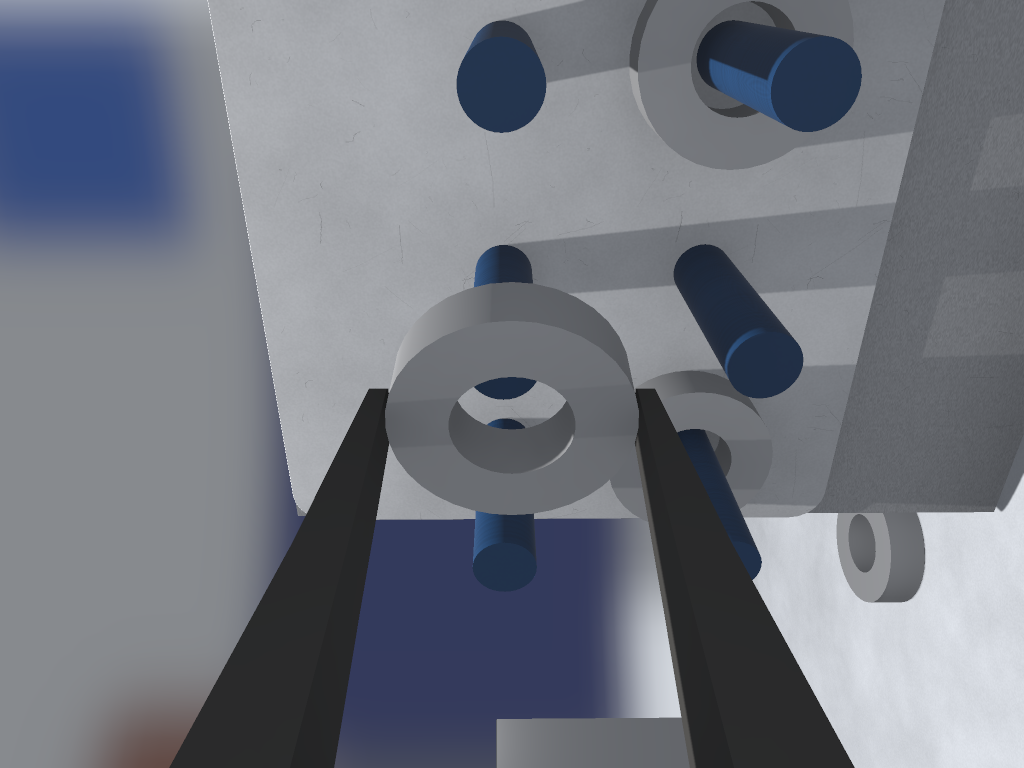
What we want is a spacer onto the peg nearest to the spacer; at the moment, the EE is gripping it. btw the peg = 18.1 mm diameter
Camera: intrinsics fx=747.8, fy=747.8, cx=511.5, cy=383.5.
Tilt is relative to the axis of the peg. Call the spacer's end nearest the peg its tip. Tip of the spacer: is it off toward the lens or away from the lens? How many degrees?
Toward the lens, 8.9°

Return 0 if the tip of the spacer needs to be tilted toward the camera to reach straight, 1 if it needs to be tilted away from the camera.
1

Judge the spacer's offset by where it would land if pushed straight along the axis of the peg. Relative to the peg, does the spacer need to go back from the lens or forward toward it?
Forward toward the lens, 2 mm.

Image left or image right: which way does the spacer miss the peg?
Image right

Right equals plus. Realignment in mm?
-2 mm

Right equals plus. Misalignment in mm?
2 mm
